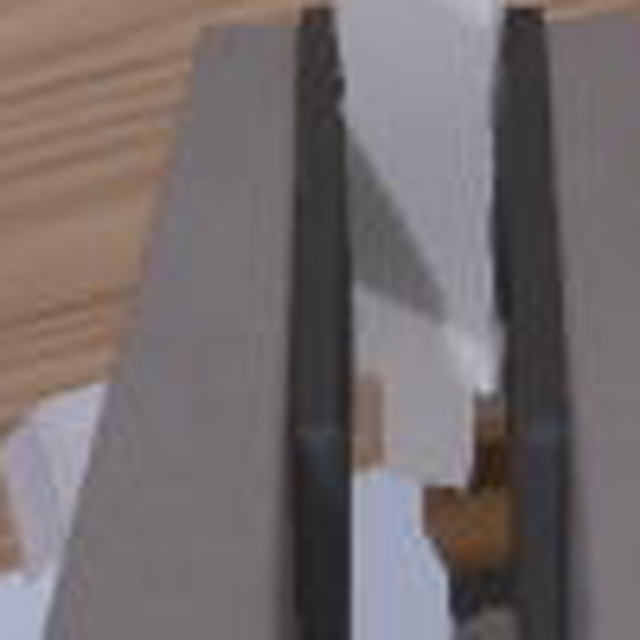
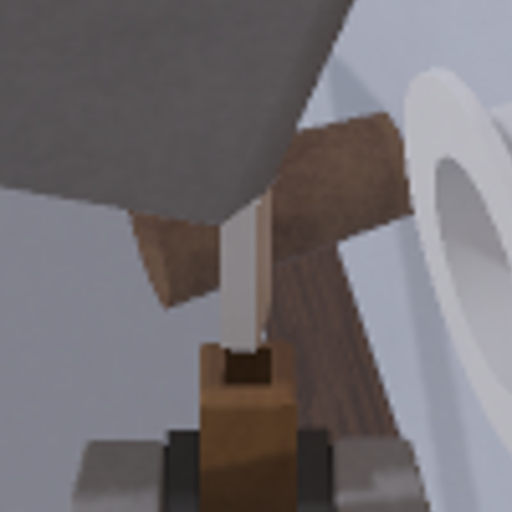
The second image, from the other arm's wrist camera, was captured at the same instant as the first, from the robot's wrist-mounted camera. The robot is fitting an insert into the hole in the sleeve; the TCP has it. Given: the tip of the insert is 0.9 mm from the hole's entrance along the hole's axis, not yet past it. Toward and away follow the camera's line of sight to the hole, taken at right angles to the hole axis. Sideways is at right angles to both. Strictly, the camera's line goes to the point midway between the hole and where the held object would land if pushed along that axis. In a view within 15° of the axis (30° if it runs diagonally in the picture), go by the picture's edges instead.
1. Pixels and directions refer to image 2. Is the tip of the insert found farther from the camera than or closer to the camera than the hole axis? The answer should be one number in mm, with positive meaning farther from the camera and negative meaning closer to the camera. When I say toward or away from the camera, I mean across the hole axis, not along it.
2.6

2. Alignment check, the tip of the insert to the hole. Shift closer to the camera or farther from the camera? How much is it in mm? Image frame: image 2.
Closer, 2.6 mm

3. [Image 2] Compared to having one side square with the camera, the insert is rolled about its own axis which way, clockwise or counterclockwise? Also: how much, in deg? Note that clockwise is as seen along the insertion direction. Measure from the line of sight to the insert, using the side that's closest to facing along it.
Can't tell exactly from this view: probably between 16.0 degrees clockwise and 17.0 degrees counterclockwise. A closer look or another angle would help.

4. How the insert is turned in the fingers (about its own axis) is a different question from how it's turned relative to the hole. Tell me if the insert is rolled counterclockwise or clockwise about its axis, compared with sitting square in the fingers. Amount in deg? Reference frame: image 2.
Clockwise, 11.4 degrees

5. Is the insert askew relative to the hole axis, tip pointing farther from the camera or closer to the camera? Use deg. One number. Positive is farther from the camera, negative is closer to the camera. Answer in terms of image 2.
13.0

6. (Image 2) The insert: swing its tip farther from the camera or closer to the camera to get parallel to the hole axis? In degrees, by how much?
Closer, 13.0 degrees

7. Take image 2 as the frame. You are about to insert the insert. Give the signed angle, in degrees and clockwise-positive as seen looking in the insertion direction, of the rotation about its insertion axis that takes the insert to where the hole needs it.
-11.4°

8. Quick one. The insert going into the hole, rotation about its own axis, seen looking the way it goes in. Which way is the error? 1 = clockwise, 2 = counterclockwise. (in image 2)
1
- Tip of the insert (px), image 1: (430, 464)
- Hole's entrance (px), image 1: (491, 465)
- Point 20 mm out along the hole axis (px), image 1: (384, 246)
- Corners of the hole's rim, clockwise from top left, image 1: (444, 445), (536, 434), (538, 484), (445, 495)
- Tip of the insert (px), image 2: (245, 328)
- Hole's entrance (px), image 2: (247, 367)
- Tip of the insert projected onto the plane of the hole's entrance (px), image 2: (245, 344)
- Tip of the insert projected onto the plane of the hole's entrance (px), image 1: (434, 473)
